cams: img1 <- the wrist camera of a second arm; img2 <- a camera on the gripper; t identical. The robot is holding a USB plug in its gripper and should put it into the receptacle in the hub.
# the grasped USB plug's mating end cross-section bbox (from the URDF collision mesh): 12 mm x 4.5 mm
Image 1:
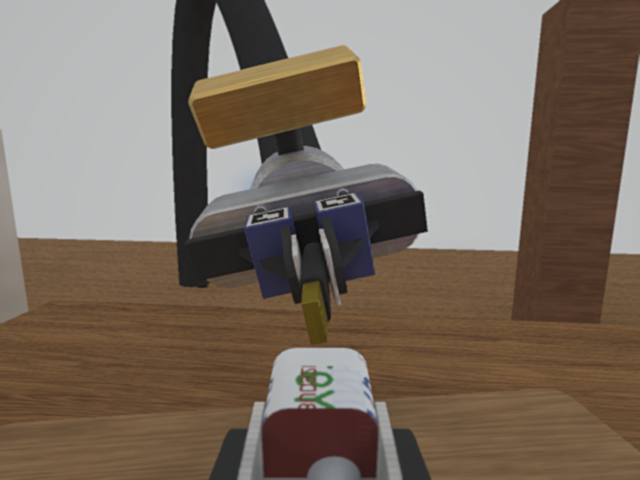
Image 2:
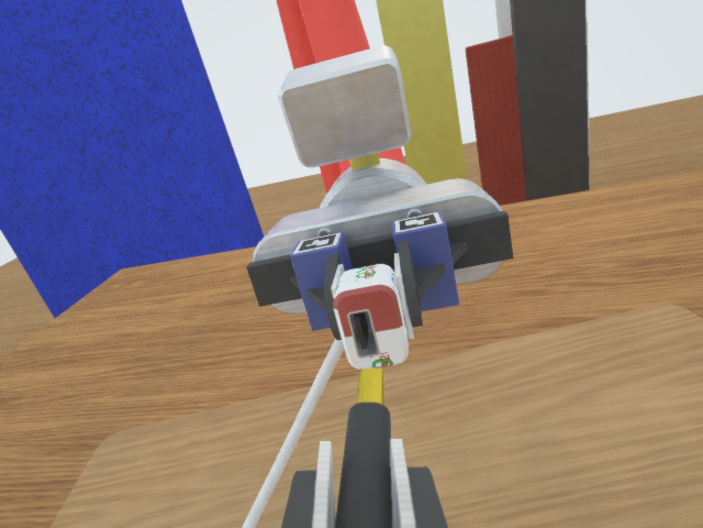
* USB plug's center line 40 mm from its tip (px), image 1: [316, 265]
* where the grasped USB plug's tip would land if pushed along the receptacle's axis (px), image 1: [312, 397]
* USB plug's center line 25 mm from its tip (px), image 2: [367, 501]
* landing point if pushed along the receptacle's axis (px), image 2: [375, 327]
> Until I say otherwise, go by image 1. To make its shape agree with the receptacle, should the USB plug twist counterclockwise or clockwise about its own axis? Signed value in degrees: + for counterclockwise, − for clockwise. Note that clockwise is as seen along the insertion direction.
11
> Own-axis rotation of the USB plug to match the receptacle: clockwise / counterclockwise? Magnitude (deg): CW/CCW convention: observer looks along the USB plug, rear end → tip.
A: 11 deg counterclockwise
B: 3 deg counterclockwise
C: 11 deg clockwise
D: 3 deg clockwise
A
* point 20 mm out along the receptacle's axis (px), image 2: [359, 379]
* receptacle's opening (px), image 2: [363, 334]
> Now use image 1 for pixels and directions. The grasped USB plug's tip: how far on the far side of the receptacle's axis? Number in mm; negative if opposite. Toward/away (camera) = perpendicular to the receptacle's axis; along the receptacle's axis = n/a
-1.2
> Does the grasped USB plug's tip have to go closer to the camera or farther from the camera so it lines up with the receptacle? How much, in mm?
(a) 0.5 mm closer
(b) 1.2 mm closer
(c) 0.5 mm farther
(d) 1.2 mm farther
d
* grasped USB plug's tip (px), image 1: [314, 323]
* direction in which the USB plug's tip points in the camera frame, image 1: [0.00, 0.30, -0.96]
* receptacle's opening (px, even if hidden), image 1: [331, 403]
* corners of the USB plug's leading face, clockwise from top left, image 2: [359, 367], [383, 367], [384, 419], [361, 419]
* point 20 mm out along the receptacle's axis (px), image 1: [328, 344]
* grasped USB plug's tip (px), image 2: [372, 394]
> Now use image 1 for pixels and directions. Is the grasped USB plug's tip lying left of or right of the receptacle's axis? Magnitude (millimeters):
left, 3.3 mm
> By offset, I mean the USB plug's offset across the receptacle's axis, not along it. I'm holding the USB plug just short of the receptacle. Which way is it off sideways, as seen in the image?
Left.
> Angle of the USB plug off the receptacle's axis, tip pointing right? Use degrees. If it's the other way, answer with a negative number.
0
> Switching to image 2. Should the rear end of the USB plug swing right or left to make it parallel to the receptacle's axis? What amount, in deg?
0 deg
